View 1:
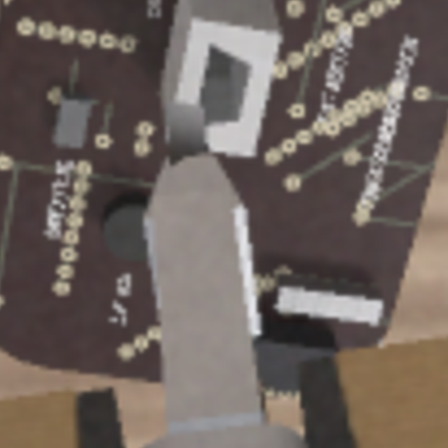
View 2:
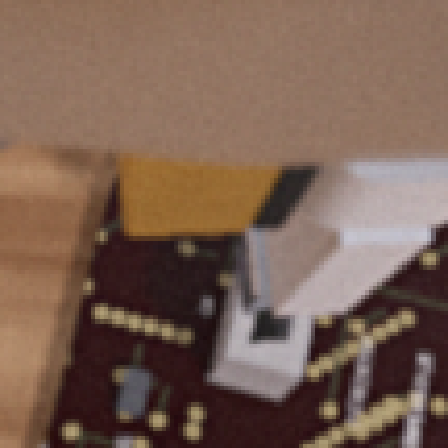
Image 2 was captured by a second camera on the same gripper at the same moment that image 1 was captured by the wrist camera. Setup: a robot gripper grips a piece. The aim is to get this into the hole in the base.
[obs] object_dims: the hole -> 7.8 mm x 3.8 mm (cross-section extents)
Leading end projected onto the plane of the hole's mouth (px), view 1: (180, 86)
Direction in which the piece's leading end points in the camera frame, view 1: [-0.11, -0.63, 0.77]
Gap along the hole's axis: 8 mm

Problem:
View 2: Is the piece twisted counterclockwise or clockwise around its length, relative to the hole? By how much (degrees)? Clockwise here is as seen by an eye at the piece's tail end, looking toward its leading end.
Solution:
Counterclockwise, 18°

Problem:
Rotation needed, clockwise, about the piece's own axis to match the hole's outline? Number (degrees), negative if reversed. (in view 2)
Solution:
18
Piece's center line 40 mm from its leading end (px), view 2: (342, 169)
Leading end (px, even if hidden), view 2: (253, 283)
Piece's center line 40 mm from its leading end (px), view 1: (218, 424)
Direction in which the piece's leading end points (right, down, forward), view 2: [0.05, 0.32, 0.95]
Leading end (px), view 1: (187, 127)
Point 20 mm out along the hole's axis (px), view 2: (318, 253)
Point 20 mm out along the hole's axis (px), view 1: (244, 198)
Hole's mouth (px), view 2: (275, 312)
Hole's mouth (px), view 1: (223, 89)
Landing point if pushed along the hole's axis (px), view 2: (238, 305)

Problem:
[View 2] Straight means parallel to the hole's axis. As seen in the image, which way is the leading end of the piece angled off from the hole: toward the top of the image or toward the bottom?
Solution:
top

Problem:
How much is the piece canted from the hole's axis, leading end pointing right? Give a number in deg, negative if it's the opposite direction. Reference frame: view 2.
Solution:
1

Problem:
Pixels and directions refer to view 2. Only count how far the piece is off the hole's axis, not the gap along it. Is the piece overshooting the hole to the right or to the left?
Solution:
left

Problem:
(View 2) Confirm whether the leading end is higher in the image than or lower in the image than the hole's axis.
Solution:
Higher

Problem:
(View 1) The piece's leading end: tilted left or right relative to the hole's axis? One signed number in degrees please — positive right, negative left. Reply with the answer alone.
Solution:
2

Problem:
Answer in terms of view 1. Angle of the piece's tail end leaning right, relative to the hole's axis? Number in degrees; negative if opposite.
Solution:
-2
